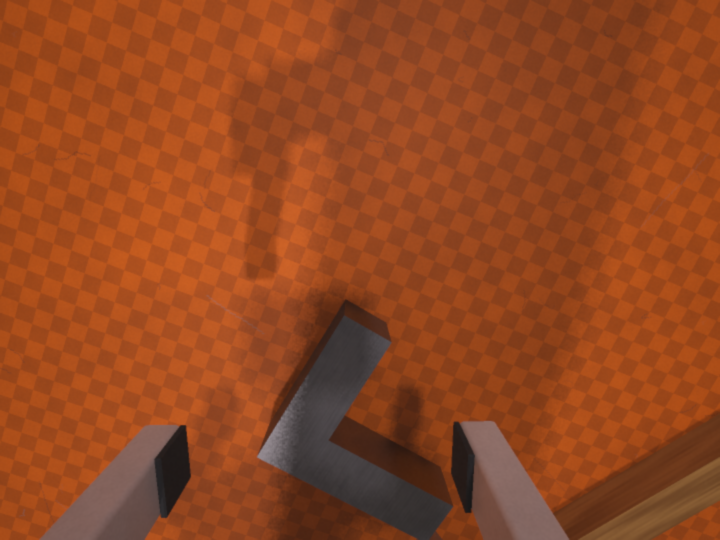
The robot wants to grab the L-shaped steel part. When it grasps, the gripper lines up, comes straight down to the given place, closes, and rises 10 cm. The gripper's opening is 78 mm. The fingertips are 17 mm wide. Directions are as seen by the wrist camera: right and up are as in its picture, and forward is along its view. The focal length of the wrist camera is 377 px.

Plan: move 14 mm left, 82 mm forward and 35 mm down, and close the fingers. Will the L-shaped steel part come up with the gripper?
No.

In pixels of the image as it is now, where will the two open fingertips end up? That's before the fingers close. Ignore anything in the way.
(233, 442) and (385, 441)

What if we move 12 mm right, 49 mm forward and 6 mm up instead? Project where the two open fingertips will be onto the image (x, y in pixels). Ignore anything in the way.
(269, 382) and (452, 380)

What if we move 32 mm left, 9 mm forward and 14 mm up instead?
(100, 394) and (345, 391)

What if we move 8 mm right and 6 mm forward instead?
(224, 441) and (472, 438)

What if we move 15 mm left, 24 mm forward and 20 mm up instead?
(177, 361) and (393, 359)

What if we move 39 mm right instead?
(321, 450) and (582, 447)

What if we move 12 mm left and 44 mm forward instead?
(207, 400) and (396, 397)
